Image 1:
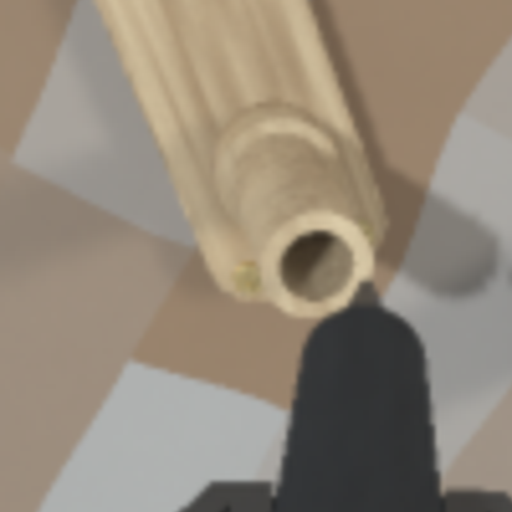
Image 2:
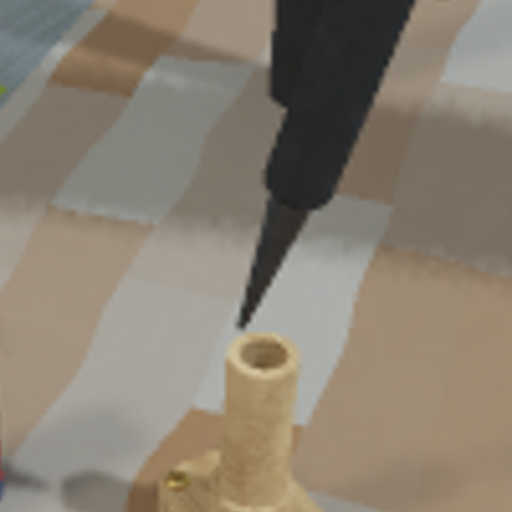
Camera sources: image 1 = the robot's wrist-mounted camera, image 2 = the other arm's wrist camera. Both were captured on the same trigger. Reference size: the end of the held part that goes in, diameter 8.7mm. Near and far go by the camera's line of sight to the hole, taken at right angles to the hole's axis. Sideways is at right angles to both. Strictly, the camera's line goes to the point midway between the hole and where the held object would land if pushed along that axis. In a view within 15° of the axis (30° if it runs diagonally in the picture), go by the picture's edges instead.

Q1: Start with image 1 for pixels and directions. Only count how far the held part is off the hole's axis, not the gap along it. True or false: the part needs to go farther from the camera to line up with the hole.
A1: False
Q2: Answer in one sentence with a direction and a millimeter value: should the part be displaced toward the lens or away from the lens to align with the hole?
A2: It should be displaced 2 mm toward the lens.
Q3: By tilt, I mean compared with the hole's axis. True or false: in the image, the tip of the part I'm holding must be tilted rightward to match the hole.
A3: False
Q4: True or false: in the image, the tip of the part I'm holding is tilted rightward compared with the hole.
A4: True
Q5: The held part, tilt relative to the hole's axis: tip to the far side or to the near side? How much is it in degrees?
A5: Far side, 12.9°
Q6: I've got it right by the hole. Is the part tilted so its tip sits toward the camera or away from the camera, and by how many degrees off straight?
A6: Tip away from the camera, 12.9°
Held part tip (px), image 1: (366, 285)
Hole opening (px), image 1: (317, 266)
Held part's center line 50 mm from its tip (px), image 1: (362, 410)
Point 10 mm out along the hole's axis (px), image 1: (329, 296)
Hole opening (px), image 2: (263, 354)
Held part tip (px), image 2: (240, 327)
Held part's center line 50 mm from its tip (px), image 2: (325, 116)
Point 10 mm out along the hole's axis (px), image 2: (267, 313)
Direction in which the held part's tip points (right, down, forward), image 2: [-0.23, 0.62, 0.75]
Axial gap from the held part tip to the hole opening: 7 mm
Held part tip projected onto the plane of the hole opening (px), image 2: (238, 356)
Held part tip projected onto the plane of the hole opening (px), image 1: (356, 264)
